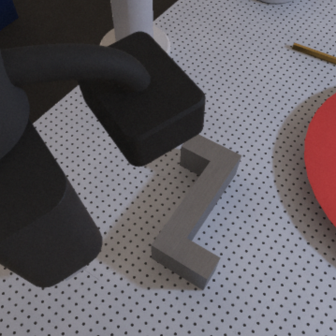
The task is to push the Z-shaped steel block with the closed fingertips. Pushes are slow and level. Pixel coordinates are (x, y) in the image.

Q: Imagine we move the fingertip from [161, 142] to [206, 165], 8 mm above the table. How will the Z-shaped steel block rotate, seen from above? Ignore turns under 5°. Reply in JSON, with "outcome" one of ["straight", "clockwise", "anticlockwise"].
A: {"outcome": "clockwise"}
